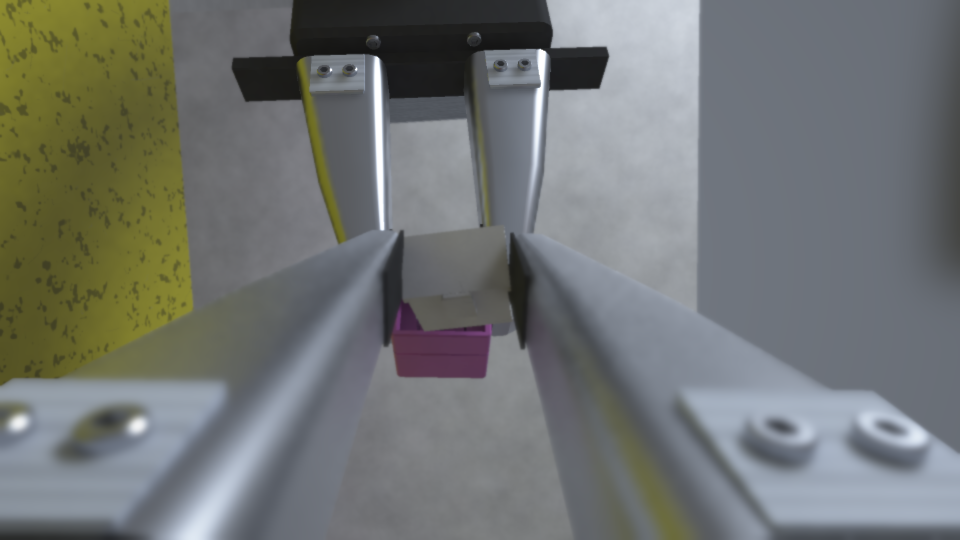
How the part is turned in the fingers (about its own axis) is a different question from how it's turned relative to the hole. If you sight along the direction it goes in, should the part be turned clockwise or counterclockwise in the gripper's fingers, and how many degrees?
Clockwise, 4 degrees
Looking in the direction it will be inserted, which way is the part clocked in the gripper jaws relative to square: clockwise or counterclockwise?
Counterclockwise
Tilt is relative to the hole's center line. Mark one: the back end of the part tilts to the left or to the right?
left
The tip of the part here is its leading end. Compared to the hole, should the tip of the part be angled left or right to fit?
Left.
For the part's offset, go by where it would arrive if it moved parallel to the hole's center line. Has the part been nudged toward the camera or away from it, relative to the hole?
Toward it
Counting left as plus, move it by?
6.0 mm
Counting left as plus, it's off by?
-6.0 mm
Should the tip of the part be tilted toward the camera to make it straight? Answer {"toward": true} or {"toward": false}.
{"toward": true}
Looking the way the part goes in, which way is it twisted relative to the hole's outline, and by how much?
Counterclockwise, 3°
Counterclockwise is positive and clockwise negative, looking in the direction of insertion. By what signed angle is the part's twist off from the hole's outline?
+3°
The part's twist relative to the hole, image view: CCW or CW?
CCW
